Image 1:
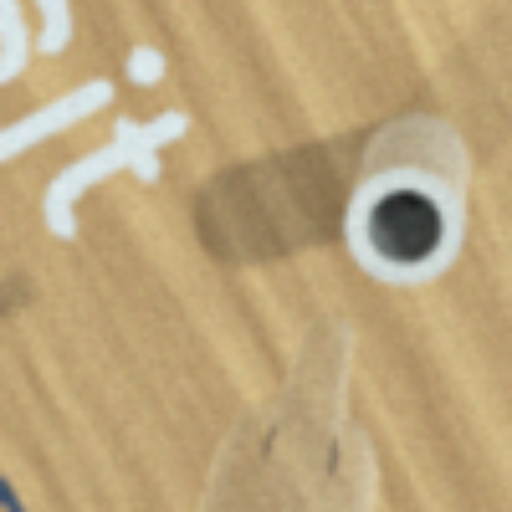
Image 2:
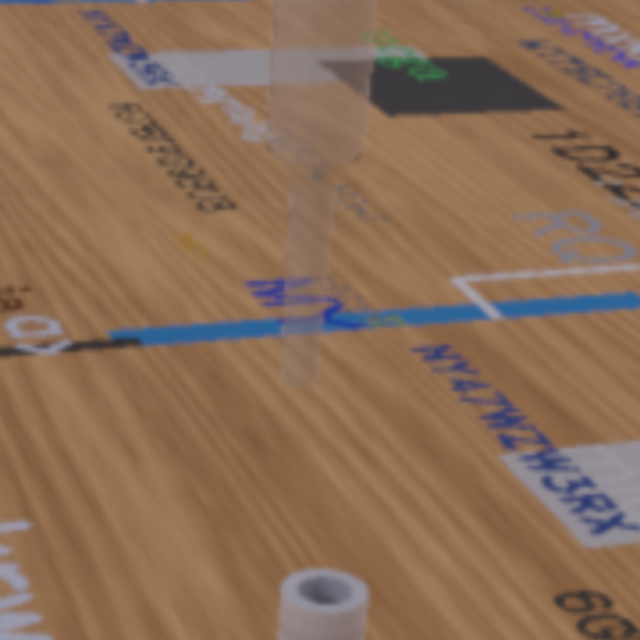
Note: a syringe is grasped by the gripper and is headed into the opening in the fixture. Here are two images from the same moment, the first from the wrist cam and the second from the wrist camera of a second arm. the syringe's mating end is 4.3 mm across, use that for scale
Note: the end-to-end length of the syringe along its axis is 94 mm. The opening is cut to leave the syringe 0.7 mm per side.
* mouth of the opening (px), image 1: x=405, y=226
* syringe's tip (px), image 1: x=328, y=339
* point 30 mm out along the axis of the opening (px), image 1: x=385, y=336
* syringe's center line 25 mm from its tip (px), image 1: x=294, y=481
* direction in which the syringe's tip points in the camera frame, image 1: [0.01, -0.14, 0.99]
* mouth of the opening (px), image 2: x=324, y=590
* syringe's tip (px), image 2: x=299, y=379
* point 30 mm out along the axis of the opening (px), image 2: x=348, y=318
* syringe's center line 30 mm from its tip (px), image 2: x=319, y=81
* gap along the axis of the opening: 23.8 mm
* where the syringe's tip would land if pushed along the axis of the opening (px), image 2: x=282, y=594
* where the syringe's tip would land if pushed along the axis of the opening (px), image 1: x=351, y=251

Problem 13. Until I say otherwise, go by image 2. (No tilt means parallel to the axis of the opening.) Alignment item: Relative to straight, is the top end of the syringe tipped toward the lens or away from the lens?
The top end is tipped 2.1° toward the lens.

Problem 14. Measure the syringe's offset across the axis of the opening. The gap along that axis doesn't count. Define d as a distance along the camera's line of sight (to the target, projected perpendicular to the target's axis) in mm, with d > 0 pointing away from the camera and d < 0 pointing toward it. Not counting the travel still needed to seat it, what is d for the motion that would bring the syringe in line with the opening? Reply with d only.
1.5

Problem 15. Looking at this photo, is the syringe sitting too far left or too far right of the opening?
It's sitting too far left.

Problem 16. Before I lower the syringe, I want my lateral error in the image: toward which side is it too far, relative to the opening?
The left.
